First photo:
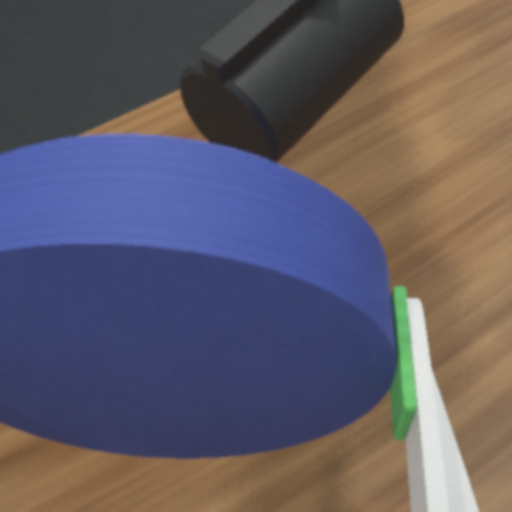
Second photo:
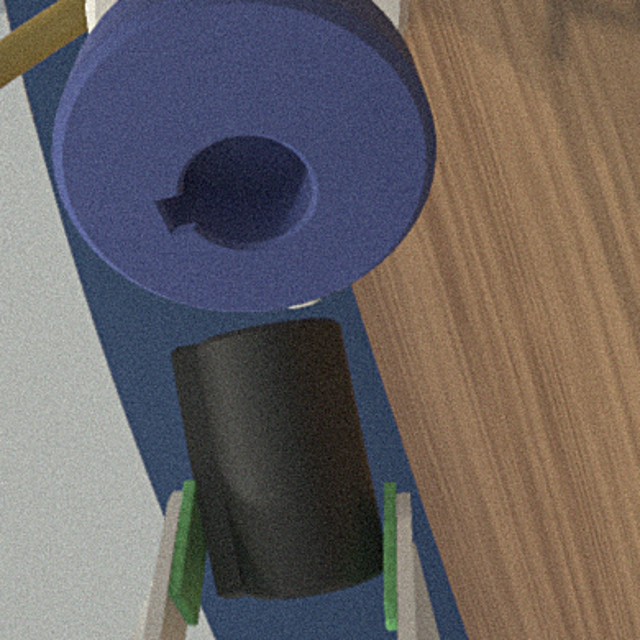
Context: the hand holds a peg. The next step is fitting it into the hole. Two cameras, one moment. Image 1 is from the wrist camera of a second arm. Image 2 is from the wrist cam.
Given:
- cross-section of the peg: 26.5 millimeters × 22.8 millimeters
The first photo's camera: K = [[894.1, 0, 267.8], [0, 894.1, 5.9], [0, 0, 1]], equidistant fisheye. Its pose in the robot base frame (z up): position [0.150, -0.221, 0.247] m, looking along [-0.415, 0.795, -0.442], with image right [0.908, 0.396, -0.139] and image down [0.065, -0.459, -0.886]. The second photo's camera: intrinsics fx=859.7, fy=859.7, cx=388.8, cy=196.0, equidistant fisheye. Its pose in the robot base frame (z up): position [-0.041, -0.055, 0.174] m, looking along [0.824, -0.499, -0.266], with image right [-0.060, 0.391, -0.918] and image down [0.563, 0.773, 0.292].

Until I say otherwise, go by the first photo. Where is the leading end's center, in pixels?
x=223, y=122

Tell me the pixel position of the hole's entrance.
x=181, y=269

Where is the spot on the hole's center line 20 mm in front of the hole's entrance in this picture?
x=188, y=165

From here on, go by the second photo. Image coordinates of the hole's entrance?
x=247, y=194

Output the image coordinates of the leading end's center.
x=267, y=332

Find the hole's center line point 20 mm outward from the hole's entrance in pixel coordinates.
x=247, y=265

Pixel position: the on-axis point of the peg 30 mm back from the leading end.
x=304, y=522

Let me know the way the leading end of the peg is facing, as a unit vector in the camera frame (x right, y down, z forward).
[-0.20, -0.95, 0.24]

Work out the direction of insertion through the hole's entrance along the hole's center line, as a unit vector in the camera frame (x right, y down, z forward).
[-0.14, -0.57, 0.81]

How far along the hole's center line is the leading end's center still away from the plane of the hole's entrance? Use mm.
30.5 mm

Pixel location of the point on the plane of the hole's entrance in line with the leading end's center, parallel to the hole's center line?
x=263, y=215

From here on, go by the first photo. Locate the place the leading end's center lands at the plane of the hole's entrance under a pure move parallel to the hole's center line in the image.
x=217, y=274

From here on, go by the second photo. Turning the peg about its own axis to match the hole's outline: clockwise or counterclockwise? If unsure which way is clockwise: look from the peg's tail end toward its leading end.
Counterclockwise

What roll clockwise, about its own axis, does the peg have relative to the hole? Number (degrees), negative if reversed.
9

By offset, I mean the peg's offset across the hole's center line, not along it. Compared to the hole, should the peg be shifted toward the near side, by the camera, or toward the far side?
Toward the near side, 4.7 mm.

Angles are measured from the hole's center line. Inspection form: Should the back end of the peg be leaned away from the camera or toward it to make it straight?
The back end should be leaned 39° toward the camera.

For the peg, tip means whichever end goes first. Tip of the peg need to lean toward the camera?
No

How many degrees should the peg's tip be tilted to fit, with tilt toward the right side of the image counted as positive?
9°

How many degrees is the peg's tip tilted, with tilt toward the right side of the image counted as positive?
-9°

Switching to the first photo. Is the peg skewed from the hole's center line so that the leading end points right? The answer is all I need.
No

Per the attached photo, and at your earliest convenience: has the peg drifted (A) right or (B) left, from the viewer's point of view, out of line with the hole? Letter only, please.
A

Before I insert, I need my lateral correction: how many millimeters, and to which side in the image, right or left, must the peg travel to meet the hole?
5.5 mm, left
